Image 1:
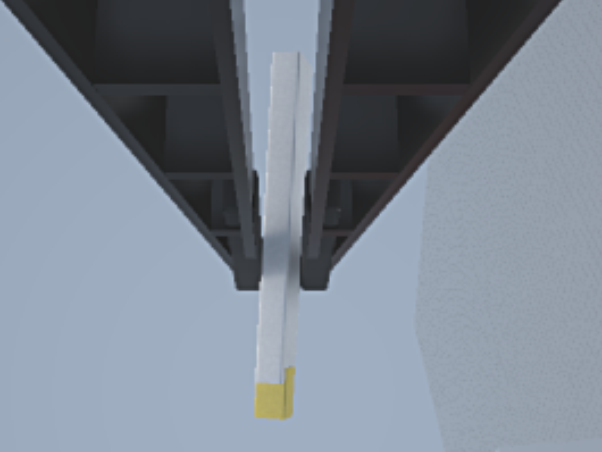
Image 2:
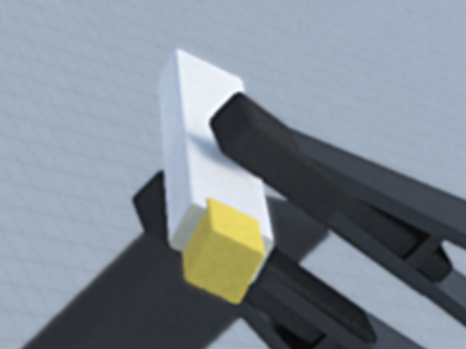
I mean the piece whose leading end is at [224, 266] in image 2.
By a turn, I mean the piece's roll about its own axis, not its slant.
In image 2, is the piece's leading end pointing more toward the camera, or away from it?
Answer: toward

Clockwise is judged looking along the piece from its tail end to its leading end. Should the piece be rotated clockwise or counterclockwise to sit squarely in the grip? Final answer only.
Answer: counterclockwise

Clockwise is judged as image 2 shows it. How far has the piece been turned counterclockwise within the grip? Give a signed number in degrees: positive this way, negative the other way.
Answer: 16
